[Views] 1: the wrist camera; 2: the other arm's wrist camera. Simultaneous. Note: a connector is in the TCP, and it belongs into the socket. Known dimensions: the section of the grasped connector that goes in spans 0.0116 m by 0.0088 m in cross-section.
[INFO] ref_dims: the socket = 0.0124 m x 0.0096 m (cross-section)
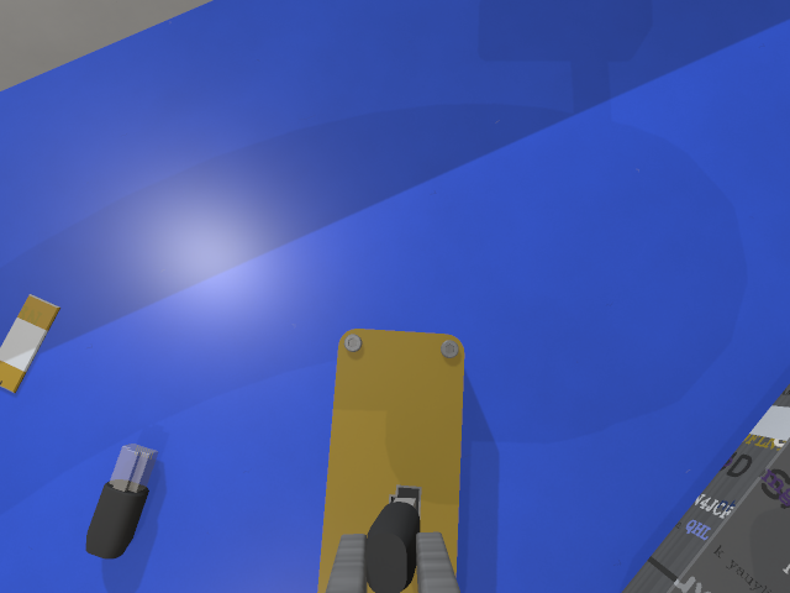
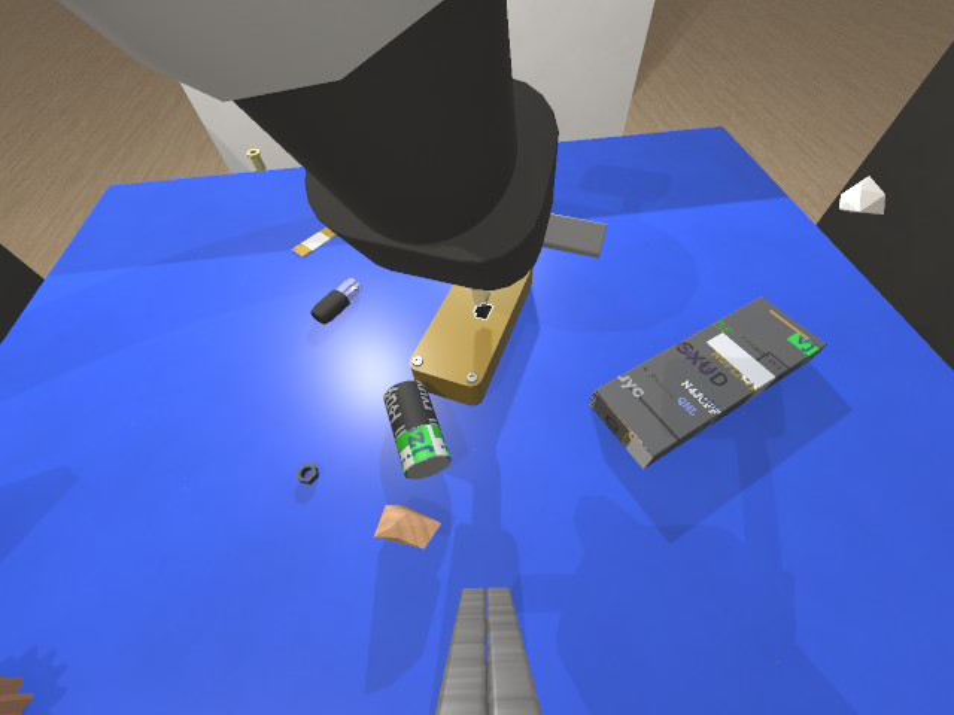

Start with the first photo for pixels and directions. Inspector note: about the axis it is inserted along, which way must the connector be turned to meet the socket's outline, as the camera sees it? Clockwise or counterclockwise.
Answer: clockwise
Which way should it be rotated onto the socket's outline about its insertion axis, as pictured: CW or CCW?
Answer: CW
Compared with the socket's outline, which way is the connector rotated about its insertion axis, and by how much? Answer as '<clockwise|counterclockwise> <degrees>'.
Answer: counterclockwise 5
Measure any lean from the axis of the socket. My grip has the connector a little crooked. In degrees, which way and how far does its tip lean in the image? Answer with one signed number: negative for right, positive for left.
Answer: -6°
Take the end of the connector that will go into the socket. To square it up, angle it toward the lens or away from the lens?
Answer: Toward the lens
